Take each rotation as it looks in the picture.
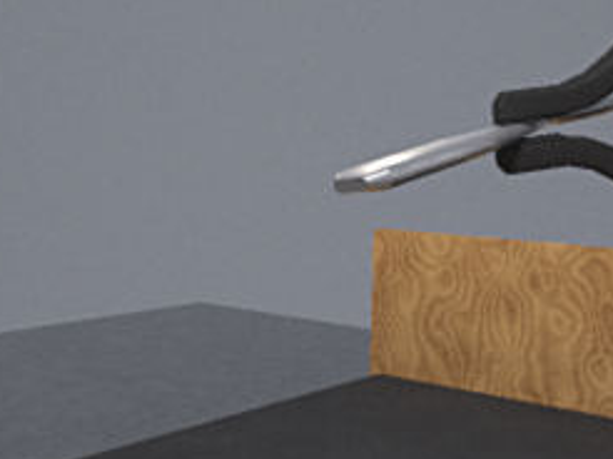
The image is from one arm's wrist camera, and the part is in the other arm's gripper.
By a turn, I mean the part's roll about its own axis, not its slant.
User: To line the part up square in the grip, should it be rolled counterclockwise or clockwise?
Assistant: clockwise

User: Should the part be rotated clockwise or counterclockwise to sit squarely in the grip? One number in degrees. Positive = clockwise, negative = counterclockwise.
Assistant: 10
